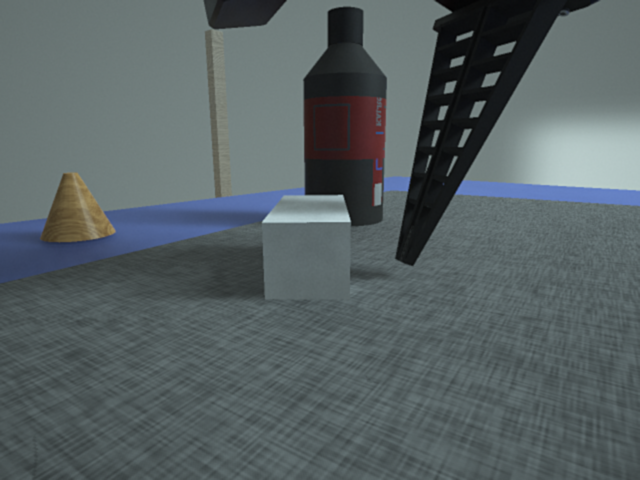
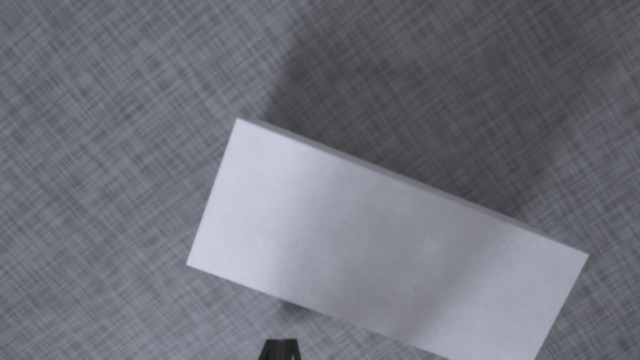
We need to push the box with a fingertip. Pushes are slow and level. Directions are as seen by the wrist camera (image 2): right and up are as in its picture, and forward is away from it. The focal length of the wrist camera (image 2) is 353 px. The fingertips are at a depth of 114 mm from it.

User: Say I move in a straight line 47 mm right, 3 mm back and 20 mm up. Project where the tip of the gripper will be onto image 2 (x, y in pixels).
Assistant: (431, 284)

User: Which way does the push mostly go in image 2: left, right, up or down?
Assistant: right

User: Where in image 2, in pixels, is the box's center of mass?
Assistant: (376, 237)

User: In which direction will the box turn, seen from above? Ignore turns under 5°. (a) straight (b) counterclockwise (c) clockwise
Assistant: b
